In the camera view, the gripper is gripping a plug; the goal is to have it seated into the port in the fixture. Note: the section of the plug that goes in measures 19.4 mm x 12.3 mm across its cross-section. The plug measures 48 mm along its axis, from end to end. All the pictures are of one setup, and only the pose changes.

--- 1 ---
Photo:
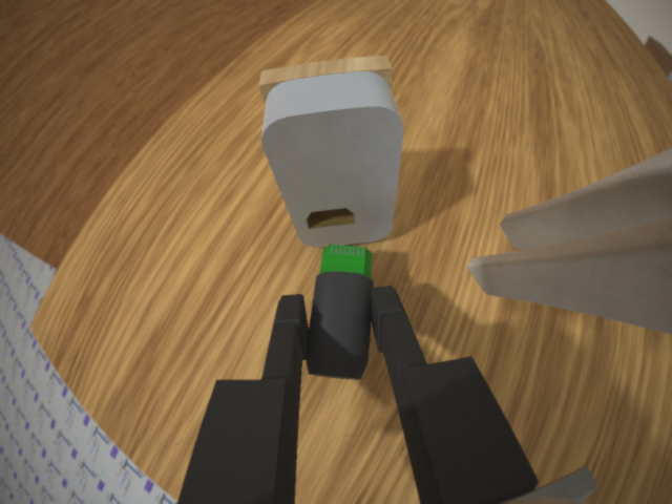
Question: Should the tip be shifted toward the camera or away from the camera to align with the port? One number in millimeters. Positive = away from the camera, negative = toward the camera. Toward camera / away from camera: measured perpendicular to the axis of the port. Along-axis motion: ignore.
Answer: -2.6
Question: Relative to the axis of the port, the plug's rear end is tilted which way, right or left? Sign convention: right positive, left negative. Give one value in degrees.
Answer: -10.7
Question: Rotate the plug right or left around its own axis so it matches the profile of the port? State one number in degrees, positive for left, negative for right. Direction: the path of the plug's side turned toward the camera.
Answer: 3.3
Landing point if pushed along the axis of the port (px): (344, 220)

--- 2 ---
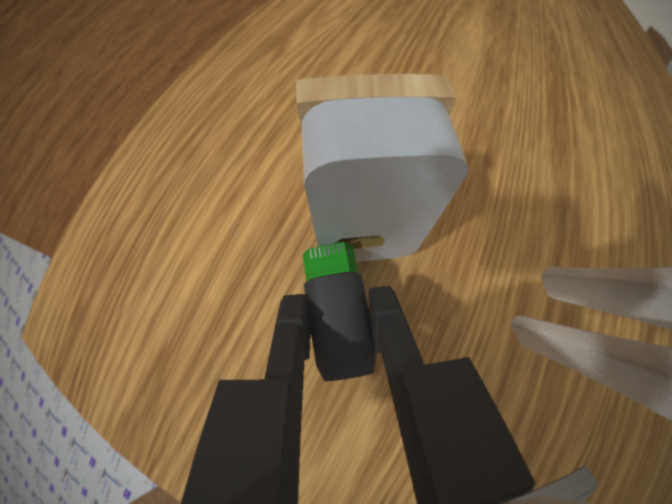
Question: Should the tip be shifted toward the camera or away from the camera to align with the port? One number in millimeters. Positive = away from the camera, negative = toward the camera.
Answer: -1.9
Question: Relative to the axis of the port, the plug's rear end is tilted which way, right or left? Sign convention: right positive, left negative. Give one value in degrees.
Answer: 4.2
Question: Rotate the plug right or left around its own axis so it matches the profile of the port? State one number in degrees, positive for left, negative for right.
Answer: -4.0
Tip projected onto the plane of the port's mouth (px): (327, 247)

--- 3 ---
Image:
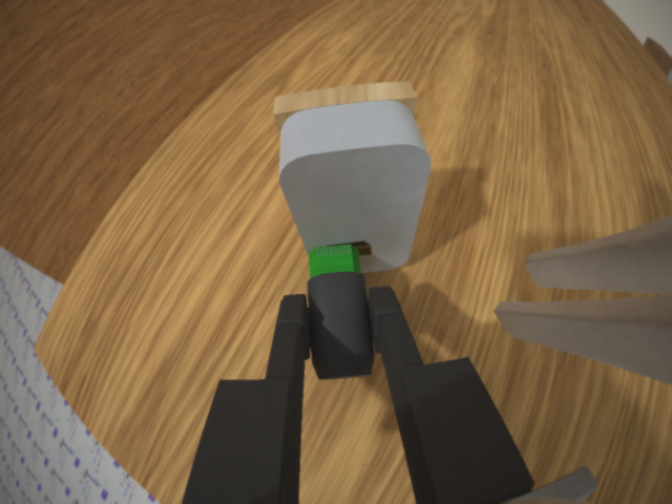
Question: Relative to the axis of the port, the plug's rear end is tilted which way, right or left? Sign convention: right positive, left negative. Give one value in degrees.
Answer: -0.3
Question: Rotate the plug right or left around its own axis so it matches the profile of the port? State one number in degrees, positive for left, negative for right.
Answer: 3.6
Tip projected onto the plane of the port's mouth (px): (333, 251)

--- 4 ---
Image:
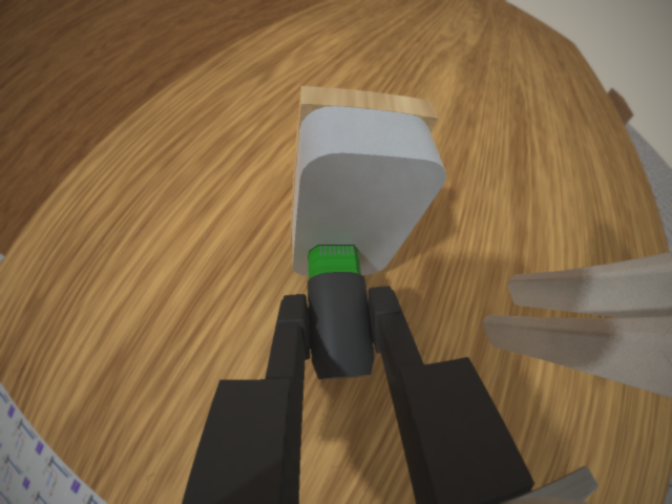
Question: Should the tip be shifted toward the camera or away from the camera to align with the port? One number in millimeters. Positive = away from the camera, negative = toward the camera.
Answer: 0.0
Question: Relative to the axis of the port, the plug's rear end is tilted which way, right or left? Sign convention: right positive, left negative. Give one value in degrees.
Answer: -0.1
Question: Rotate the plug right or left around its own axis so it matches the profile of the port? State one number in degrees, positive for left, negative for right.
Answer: 0.0
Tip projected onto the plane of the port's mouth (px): (333, 252)

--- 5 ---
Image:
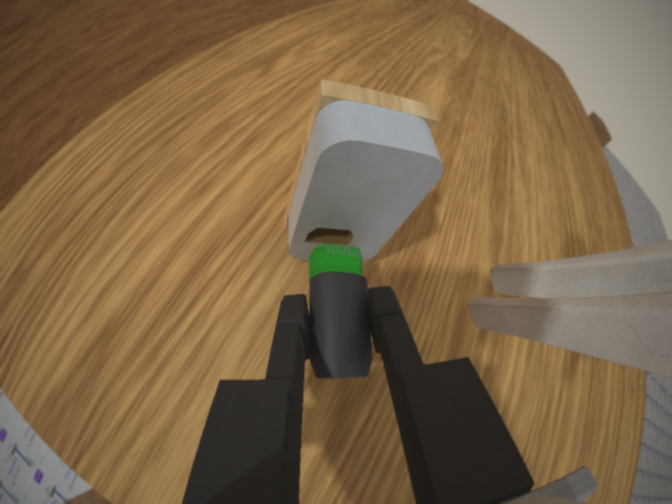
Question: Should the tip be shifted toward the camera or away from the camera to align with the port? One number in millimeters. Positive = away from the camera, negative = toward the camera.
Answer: 4.4
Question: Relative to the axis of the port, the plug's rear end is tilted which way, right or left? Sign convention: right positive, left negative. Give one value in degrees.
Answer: -2.2
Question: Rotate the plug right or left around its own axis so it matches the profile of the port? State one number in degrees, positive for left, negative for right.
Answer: 3.9
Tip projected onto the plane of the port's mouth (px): (335, 230)

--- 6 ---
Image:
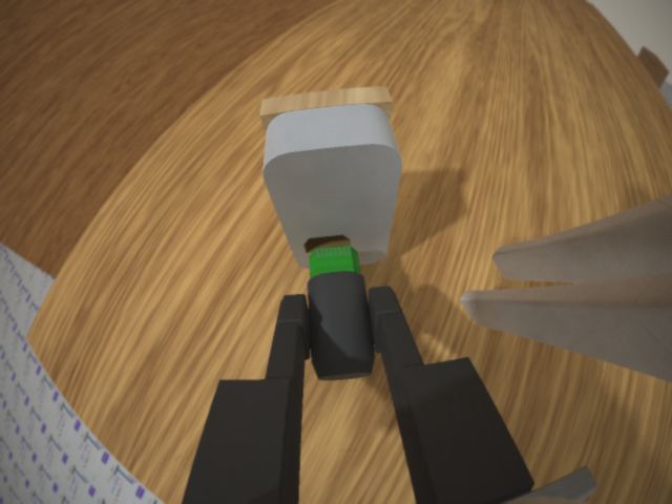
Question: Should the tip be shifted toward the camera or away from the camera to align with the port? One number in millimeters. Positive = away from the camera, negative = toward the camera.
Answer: 3.3
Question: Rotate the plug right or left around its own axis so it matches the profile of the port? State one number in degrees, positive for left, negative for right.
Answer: 1.5
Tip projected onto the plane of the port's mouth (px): (332, 239)

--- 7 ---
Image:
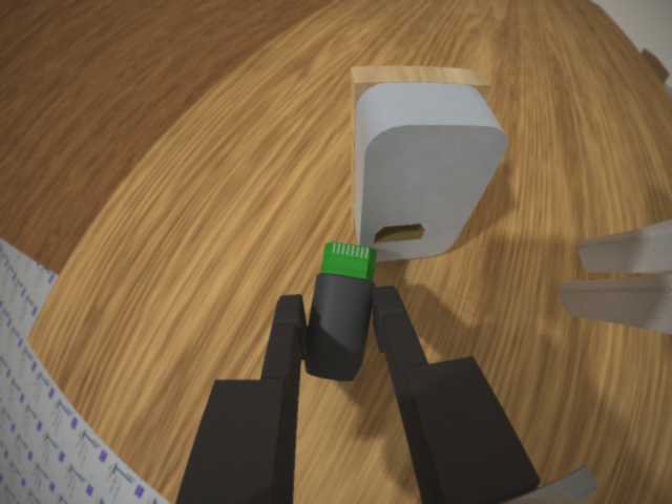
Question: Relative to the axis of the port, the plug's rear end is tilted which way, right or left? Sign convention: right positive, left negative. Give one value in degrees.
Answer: -16.9
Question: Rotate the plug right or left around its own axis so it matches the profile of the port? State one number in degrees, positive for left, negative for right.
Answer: 0.4
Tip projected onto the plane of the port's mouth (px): (350, 238)

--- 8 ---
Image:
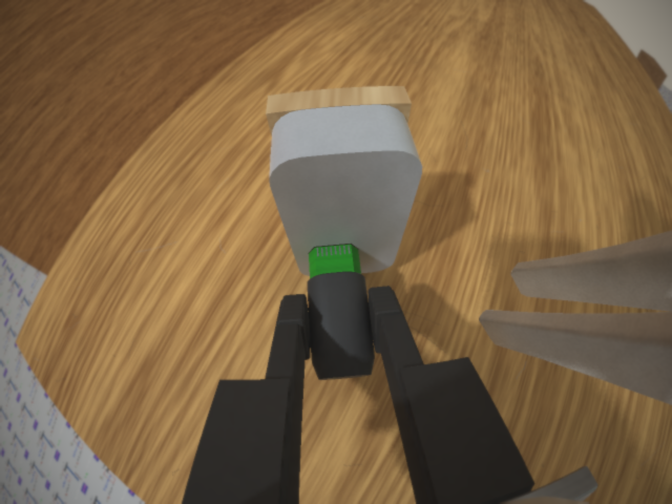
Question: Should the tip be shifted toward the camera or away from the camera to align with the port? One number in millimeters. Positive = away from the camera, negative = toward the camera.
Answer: 0.0
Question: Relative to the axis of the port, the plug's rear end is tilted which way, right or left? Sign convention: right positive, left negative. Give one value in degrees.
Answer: 0.0
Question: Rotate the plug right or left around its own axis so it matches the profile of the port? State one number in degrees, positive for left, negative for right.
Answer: 0.0
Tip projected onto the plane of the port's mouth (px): (333, 252)
